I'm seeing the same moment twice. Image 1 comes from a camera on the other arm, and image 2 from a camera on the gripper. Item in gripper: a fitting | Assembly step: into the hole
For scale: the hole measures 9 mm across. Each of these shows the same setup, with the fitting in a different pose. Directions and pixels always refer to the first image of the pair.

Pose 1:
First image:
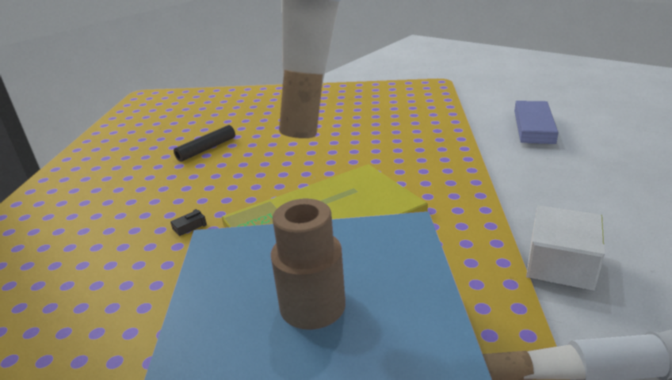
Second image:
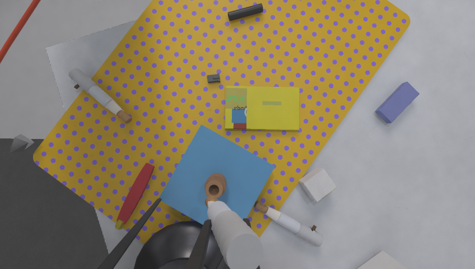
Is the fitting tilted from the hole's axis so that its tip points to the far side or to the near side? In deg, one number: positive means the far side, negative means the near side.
-9
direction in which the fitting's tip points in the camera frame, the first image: [-0.12, 0.93, 0.35]

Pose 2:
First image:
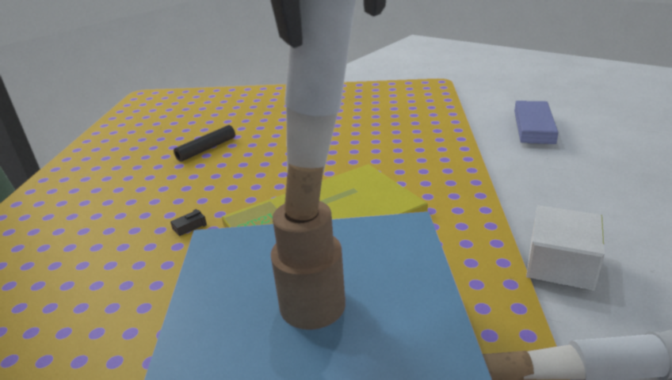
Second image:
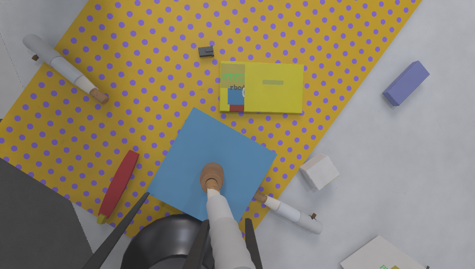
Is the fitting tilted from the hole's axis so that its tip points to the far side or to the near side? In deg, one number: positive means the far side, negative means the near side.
2
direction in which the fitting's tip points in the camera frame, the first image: [-0.13, 0.84, 0.53]

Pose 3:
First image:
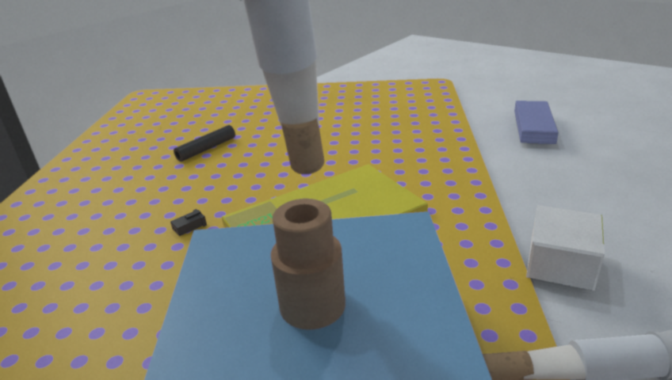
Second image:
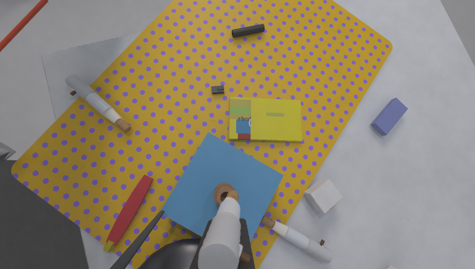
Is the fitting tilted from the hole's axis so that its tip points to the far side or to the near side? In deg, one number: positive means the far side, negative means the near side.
11
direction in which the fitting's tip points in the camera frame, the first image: [0.11, 0.73, 0.67]

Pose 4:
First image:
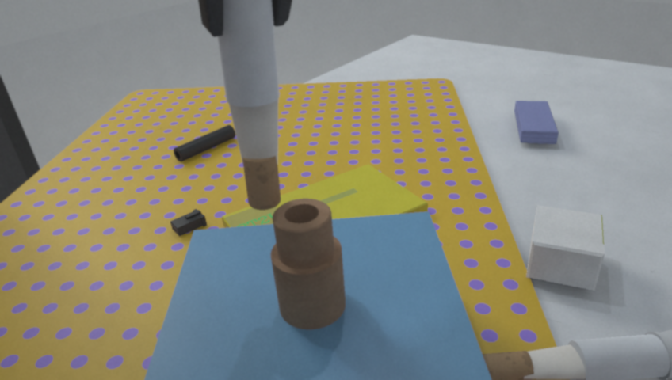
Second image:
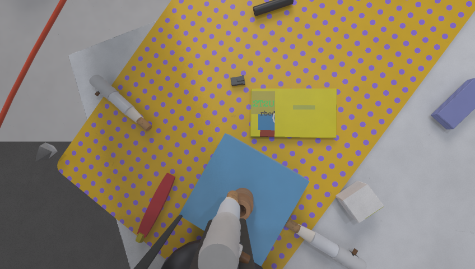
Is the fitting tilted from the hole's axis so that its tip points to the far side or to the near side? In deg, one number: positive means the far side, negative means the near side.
-1
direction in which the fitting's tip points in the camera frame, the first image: [0.02, 0.86, 0.50]

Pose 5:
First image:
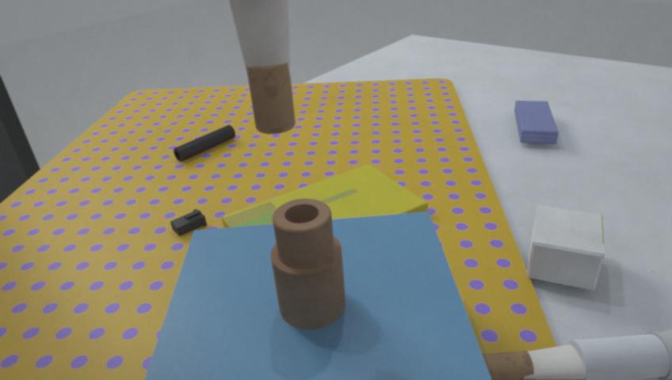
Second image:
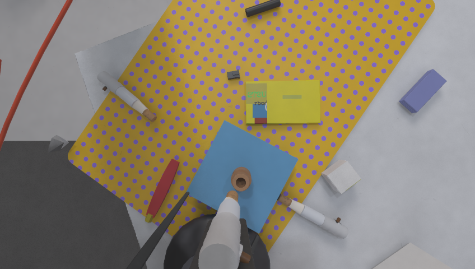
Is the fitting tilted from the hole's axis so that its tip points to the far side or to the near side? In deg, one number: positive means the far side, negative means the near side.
0
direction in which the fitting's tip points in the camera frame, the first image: [0.06, 0.86, 0.52]

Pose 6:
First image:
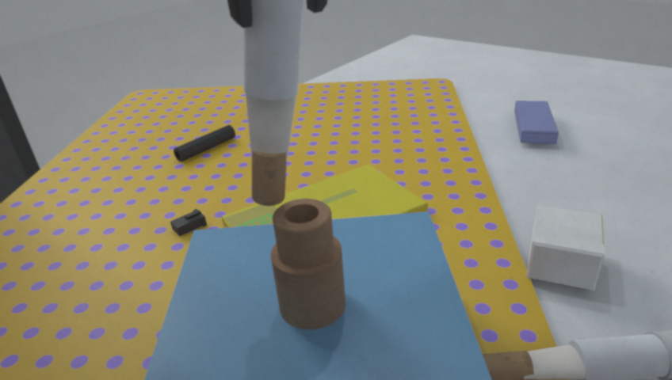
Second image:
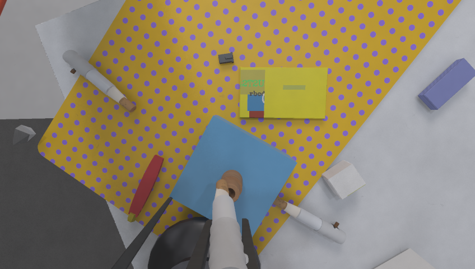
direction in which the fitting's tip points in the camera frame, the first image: [-0.09, 0.86, 0.50]
